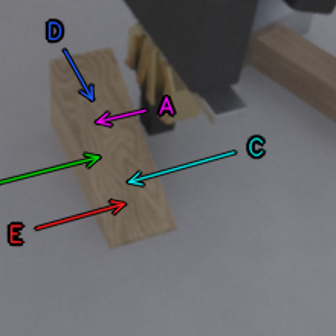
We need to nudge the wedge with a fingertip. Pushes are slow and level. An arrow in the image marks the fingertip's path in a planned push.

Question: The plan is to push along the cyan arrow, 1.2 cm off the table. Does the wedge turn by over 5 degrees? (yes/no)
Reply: yes
